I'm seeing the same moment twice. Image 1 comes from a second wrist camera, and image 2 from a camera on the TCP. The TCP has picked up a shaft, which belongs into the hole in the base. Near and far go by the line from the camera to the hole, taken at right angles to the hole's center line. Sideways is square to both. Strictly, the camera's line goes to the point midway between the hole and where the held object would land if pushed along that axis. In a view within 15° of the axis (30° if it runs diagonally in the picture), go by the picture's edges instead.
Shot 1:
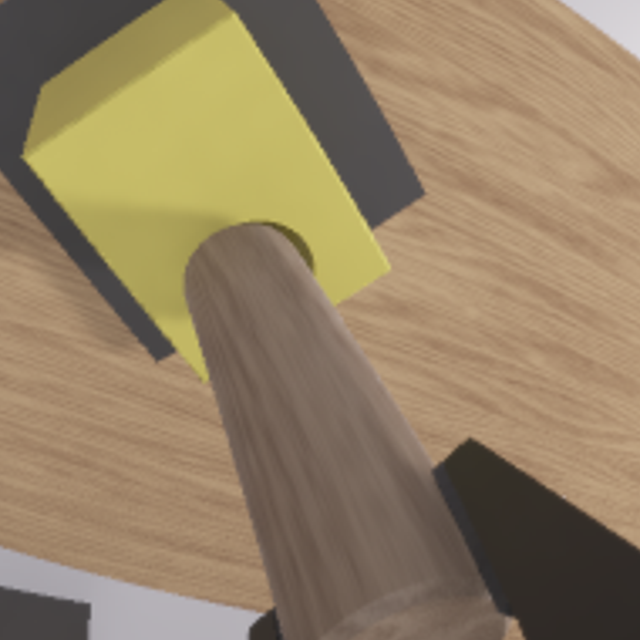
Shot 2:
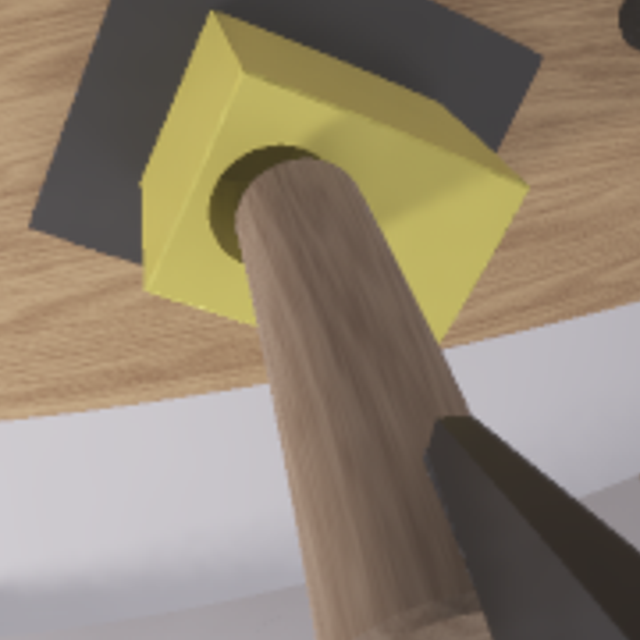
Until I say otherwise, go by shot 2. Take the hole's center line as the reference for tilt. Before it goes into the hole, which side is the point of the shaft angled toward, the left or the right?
It's angled toward the right.

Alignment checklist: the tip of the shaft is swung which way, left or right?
right

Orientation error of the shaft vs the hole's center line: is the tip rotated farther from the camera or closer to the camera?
closer

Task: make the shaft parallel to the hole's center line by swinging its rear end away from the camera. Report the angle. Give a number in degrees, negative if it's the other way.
-3
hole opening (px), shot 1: (254, 278)
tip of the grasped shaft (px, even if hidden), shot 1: (241, 276)
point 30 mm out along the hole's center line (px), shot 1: (276, 338)
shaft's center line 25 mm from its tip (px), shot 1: (263, 322)
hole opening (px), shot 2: (276, 209)
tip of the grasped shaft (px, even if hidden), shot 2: (299, 214)
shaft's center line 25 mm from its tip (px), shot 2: (319, 269)
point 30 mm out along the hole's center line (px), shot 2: (298, 268)
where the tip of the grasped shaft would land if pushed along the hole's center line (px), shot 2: (296, 208)
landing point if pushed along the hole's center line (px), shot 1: (238, 269)
